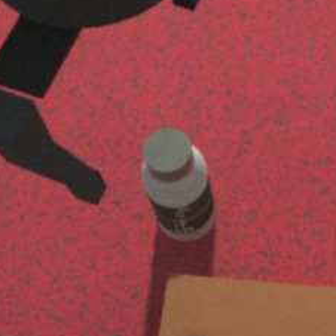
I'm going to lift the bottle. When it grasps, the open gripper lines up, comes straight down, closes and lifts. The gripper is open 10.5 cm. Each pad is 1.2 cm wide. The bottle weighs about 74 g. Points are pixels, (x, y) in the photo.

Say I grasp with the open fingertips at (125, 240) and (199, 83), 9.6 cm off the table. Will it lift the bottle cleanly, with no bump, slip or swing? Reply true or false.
true
